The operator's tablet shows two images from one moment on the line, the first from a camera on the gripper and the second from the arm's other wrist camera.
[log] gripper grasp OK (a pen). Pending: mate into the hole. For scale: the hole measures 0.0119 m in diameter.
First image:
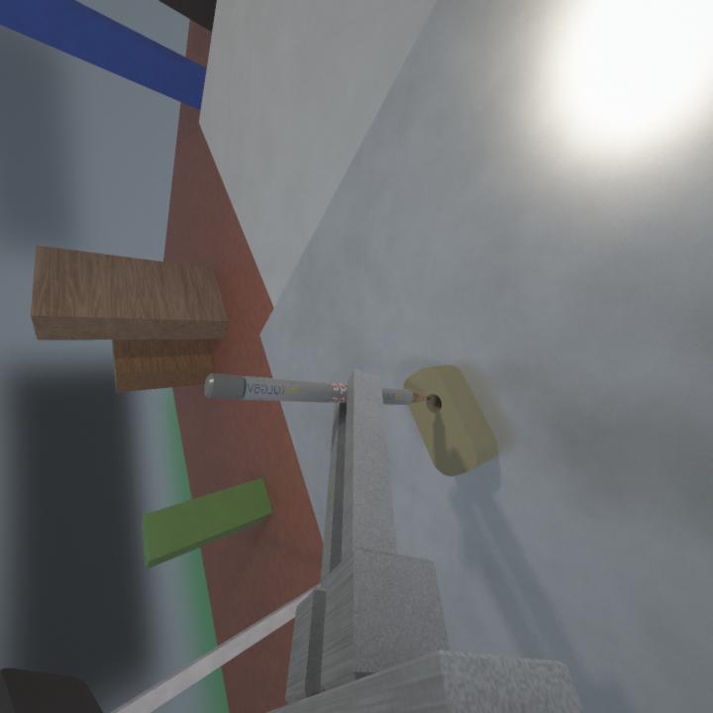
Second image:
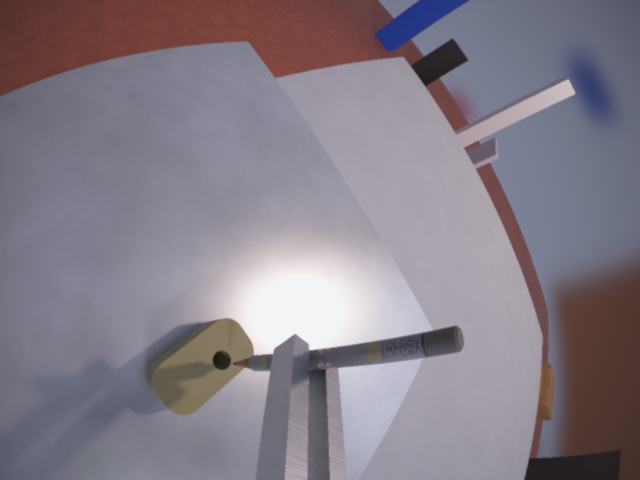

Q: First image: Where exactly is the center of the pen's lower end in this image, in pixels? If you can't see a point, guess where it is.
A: (430,398)
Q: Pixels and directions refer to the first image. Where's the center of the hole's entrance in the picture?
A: (433,403)
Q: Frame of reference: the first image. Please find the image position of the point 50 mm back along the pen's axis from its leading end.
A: (368,395)
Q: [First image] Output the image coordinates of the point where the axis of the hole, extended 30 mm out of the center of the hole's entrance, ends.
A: (401,411)
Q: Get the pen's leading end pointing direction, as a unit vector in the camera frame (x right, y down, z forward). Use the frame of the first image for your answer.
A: [0.78, 0.12, 0.61]
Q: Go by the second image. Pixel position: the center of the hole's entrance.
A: (221,360)
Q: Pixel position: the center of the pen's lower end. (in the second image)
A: (233,363)
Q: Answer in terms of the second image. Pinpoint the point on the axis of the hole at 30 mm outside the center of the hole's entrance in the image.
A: (244,362)
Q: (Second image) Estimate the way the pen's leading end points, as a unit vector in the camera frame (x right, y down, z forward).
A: [-0.75, 0.30, 0.59]
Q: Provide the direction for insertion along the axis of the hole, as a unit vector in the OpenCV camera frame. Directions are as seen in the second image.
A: [-0.64, 0.28, 0.72]
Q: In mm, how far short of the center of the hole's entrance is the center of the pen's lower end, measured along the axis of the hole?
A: 6.3 mm
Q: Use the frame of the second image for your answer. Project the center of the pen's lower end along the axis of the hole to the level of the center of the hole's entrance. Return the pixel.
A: (229,363)
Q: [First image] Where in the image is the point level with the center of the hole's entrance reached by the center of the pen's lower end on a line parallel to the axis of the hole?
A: (436,397)
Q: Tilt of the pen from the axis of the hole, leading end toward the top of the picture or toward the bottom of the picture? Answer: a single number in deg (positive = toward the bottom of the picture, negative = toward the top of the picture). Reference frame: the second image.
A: 4
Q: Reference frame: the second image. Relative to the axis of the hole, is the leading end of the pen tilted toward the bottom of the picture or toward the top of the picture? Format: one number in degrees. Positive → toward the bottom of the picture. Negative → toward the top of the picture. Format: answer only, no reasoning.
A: 4
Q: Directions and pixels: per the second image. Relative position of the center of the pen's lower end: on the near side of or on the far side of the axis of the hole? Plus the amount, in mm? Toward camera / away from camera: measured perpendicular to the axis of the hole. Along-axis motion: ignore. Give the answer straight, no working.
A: Far side, 4.7 mm
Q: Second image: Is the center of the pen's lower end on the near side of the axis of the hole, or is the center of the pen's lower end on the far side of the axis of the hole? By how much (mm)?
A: Far side, 4.7 mm
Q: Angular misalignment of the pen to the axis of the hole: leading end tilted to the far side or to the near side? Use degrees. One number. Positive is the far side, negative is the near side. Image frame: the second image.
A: -9
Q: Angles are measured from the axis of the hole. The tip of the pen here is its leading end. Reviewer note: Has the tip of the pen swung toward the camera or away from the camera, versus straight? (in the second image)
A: The tip has swung 9° toward the camera.
